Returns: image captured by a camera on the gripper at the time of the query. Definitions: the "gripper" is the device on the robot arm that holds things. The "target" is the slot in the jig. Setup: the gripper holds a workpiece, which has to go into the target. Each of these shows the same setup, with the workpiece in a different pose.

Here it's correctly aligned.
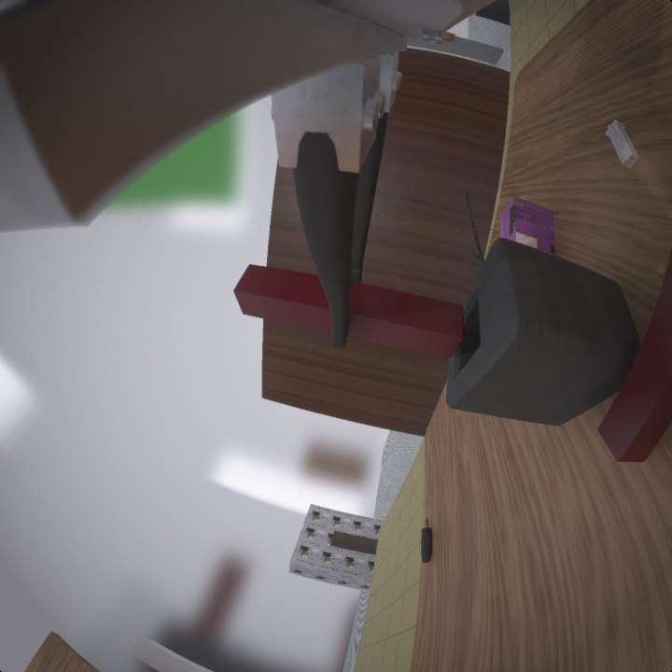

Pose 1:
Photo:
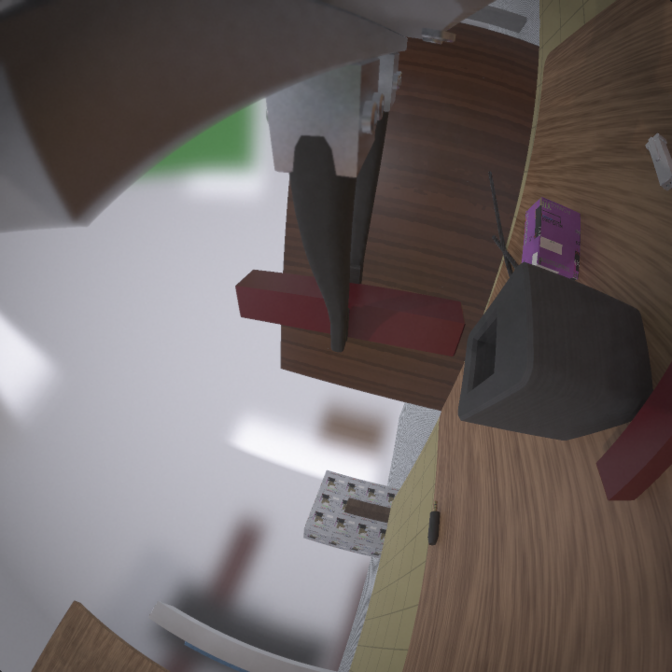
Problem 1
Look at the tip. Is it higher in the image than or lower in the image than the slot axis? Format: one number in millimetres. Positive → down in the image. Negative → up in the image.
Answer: -6.6
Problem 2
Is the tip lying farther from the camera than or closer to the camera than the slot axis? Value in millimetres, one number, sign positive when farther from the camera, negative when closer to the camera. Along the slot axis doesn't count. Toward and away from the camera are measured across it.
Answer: -0.9
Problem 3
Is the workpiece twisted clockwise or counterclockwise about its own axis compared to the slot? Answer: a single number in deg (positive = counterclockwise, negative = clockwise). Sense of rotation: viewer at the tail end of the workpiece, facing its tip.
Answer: +27
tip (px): (458,329)
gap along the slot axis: 12.0 mm

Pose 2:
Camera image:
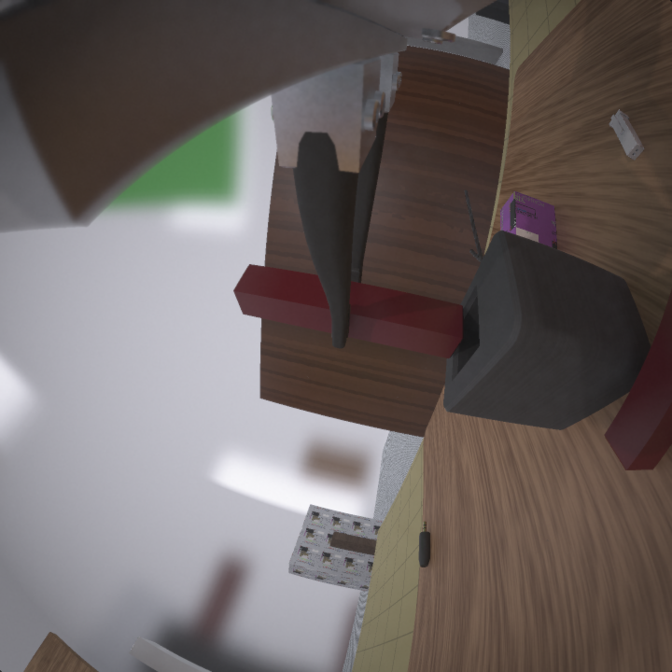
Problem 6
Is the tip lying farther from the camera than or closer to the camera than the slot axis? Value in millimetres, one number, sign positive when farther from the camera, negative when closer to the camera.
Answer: +6.4
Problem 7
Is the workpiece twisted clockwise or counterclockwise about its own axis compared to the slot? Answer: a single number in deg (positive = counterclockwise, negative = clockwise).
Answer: 0
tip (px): (457,332)
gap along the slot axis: 1.2 mm

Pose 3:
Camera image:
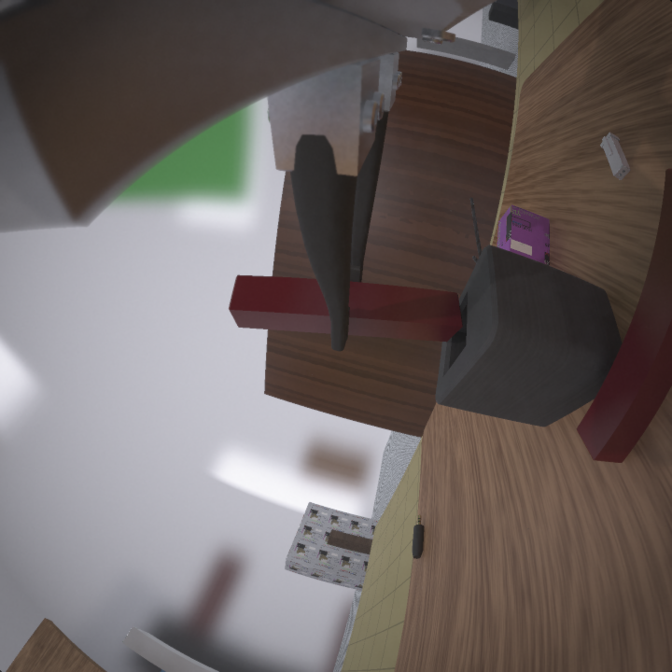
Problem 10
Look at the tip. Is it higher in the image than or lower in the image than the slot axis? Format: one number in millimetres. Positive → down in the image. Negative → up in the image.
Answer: -6.8
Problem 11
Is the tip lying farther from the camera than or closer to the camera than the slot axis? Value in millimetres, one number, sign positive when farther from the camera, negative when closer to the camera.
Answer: +0.9
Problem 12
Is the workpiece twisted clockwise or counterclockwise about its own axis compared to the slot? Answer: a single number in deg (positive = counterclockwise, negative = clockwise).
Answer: -8
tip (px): (453,317)
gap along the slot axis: 2.5 mm

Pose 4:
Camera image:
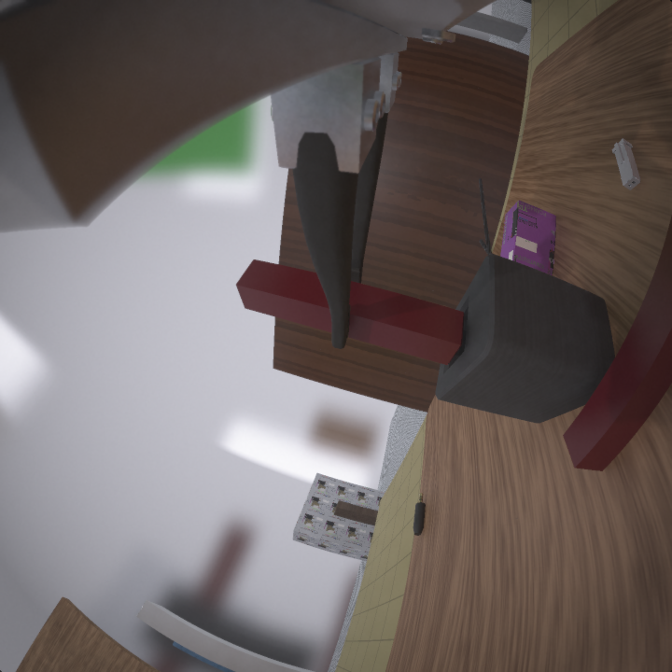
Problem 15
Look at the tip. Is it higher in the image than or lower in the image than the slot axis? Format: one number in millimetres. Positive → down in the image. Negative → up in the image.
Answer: +1.1
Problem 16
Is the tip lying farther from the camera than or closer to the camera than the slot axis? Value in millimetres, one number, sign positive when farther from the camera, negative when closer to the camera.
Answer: -15.1
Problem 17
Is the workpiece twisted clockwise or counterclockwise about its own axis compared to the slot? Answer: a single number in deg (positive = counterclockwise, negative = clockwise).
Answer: +6
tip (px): (457,339)
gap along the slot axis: 3.1 mm

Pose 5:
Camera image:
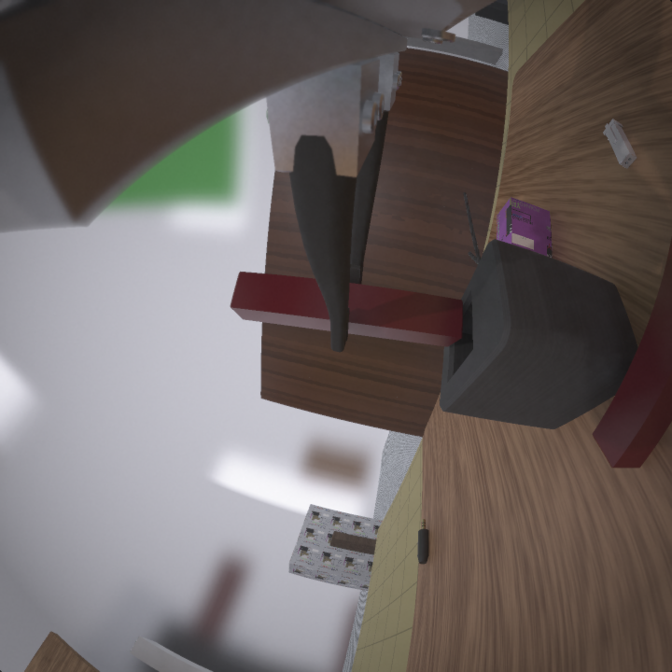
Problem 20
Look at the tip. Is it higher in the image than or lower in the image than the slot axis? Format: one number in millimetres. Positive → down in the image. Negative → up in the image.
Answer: -4.7
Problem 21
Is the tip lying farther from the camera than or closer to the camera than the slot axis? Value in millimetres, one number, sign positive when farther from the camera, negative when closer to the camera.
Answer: +5.0
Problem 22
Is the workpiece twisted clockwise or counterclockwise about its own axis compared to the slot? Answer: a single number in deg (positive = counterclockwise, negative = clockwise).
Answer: -18
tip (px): (456,324)
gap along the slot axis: 1.3 mm

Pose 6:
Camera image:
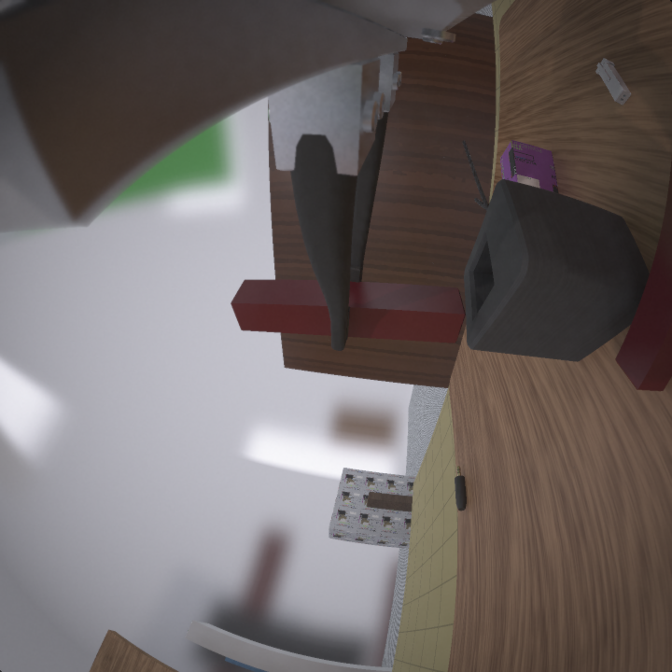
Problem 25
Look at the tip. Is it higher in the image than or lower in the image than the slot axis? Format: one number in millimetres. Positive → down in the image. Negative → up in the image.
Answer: +16.4
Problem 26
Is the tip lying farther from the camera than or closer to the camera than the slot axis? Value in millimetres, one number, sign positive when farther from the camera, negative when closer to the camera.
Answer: -3.0
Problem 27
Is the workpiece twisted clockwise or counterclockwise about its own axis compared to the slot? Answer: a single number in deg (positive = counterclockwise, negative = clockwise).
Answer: +18
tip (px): (458,315)
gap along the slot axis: 7.9 mm
